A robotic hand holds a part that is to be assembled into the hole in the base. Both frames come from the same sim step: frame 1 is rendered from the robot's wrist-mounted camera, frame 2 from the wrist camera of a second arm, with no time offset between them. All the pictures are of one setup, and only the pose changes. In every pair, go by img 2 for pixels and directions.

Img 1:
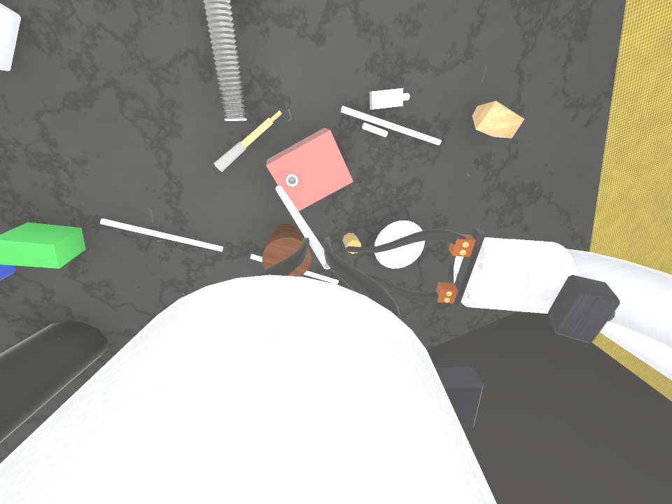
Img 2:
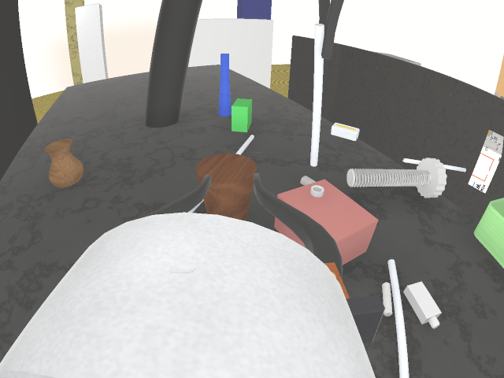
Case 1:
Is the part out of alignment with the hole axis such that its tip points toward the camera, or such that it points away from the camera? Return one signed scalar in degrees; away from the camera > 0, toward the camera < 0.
+15

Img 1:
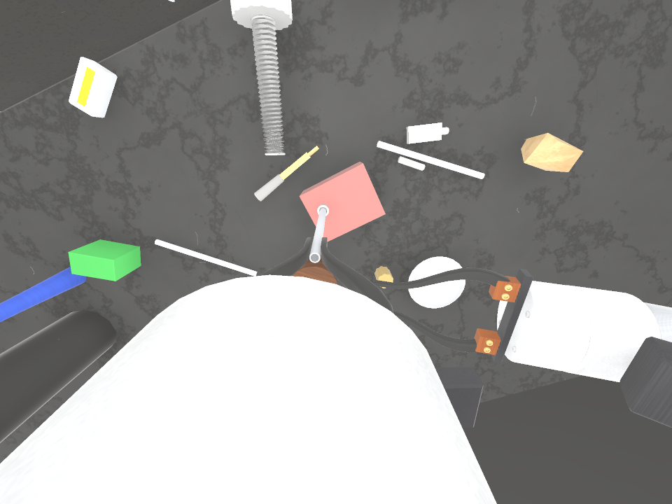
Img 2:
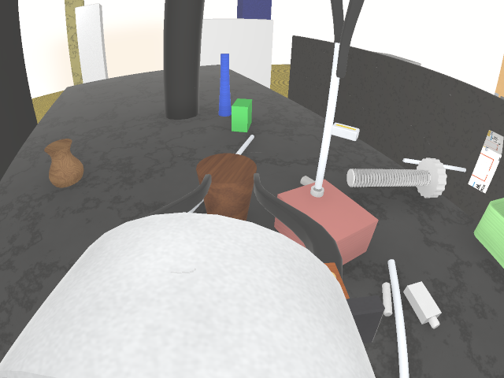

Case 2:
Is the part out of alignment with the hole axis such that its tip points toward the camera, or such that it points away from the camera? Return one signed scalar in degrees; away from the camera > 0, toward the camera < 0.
0

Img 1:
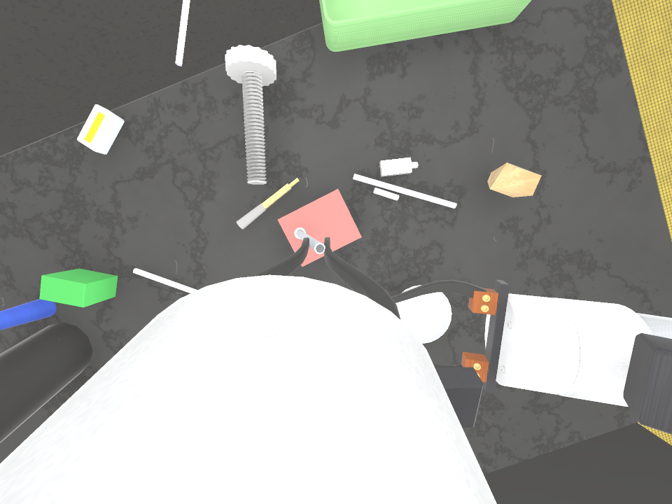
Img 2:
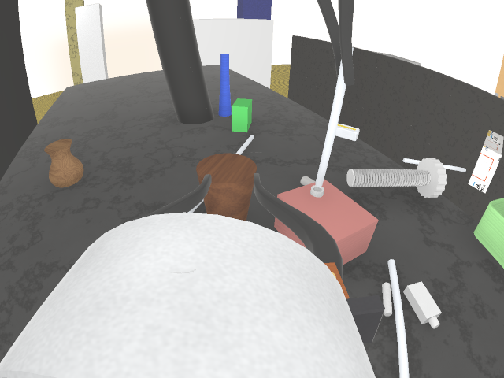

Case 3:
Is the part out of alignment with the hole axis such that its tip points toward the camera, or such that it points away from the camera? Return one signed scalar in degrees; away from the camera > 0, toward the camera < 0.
+13

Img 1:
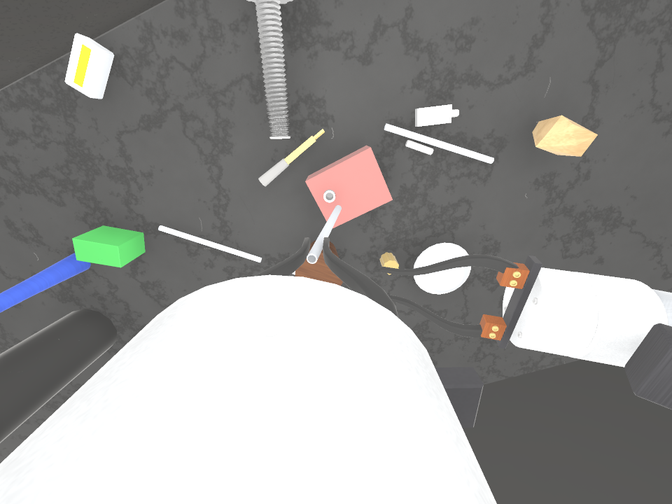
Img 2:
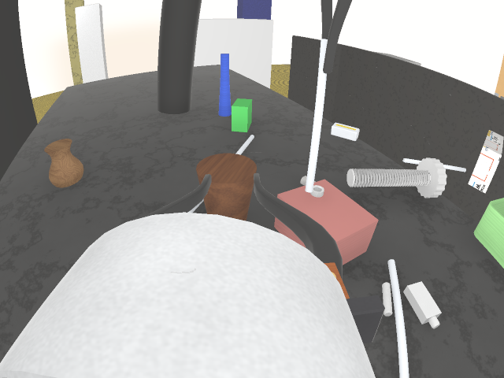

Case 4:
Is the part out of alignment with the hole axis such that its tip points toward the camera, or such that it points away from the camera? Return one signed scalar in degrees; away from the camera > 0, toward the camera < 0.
-8

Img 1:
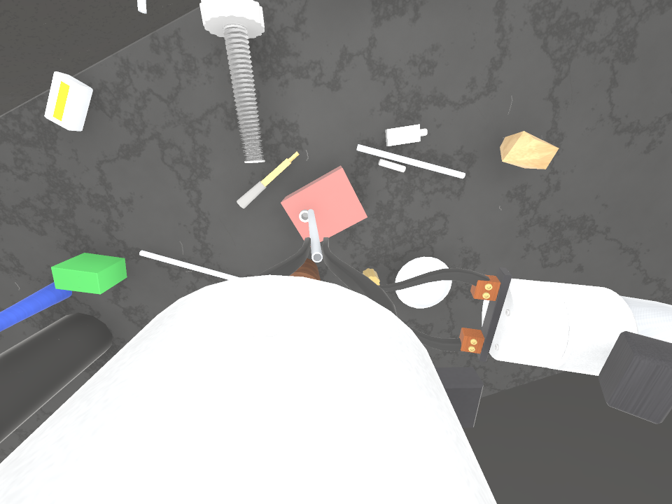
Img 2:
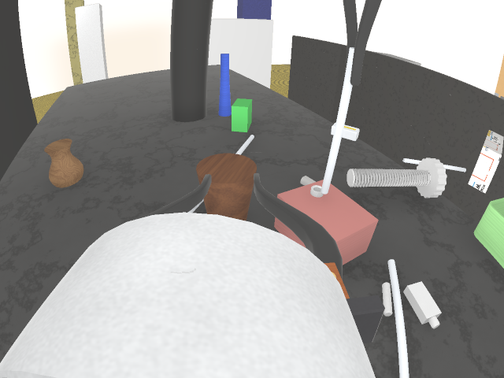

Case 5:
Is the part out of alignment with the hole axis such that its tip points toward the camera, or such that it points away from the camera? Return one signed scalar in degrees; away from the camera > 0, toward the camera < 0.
+5

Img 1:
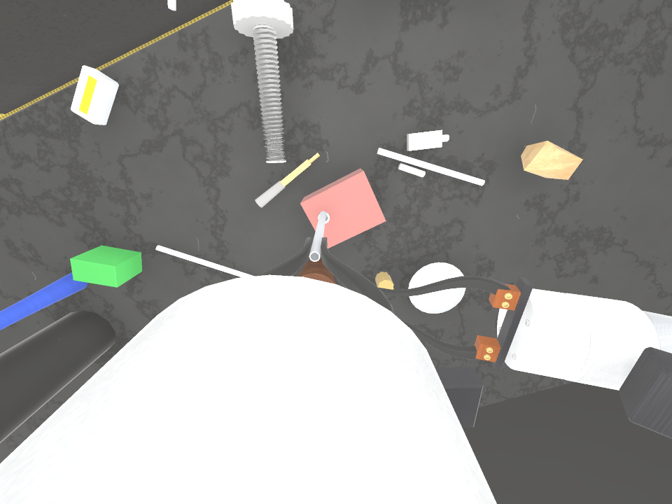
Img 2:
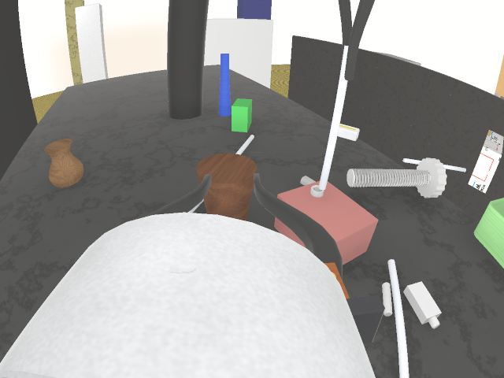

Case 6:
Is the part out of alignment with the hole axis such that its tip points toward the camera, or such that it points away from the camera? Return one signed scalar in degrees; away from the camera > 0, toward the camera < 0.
-1
